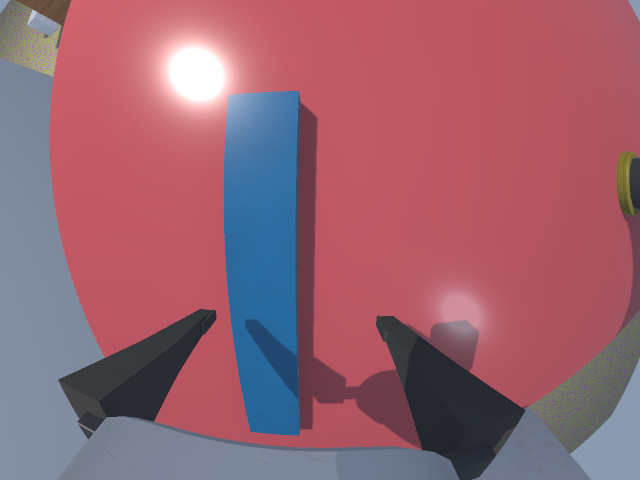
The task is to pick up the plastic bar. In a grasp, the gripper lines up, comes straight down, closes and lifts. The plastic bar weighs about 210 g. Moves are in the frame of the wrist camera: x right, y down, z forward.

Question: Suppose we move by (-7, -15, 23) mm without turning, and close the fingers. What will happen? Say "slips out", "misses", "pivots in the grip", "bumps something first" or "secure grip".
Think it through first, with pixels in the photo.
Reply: Open fingertips: (219, 280) and (357, 285)
Their height above the table: 22 mm
Way in: clear.
Between the pads: nothing. They close 3 mm short of it.
Answer: misses
